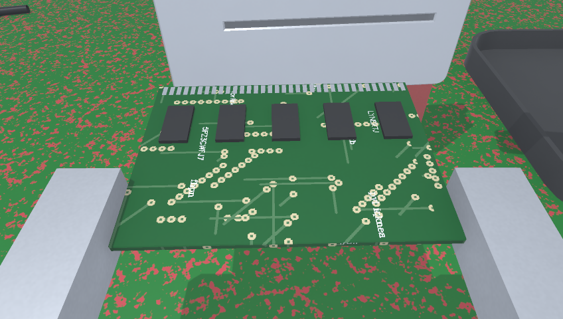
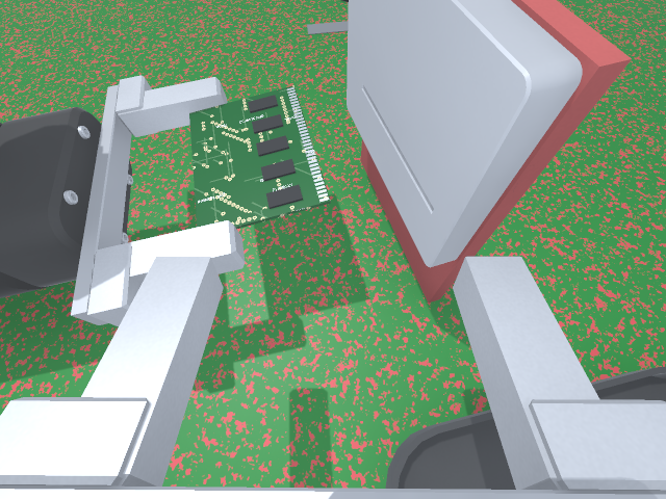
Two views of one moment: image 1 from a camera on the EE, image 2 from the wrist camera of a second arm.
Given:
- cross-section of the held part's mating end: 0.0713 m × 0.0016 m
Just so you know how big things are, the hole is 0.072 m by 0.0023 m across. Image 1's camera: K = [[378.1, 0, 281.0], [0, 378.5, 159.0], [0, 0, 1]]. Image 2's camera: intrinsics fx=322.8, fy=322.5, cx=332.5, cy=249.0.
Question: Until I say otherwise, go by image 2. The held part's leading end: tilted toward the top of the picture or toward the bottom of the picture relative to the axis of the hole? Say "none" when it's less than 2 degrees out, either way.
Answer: none

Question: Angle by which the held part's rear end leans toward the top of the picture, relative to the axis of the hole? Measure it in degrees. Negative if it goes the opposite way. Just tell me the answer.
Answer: -2

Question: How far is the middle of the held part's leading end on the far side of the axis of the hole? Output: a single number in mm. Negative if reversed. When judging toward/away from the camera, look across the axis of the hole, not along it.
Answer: 17.5

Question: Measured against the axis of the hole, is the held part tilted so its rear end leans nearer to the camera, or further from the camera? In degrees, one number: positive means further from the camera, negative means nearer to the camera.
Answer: 6

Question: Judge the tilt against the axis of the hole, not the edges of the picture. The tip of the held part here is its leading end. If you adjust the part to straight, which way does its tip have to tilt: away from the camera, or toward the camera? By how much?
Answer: Away from the camera, 6 degrees
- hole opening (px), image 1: [330, 21]
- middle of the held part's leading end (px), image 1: [282, 86]
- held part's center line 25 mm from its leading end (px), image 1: [284, 148]
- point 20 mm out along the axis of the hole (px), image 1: [341, 49]
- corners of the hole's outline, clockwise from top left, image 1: [226, 22], [433, 14], [431, 20], [227, 29]
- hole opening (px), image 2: [392, 140]
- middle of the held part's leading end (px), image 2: [310, 137]
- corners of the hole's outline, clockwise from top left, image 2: [362, 84], [431, 206], [430, 210], [362, 89]
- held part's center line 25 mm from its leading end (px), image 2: [254, 152]
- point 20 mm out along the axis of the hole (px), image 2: [345, 152]
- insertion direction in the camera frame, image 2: [0.95, -0.27, 0.12]
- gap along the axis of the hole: 29.6 mm
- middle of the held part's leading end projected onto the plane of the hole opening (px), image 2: [374, 122]
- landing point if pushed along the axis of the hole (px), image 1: [276, 40]

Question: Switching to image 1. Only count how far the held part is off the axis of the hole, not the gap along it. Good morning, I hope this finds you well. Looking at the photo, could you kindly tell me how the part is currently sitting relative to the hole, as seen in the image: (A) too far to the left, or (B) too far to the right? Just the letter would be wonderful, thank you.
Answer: A

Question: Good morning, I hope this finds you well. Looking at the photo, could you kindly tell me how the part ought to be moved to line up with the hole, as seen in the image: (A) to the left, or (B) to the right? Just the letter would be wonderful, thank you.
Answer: B

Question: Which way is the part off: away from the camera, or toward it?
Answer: away

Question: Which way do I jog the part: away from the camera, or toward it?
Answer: toward
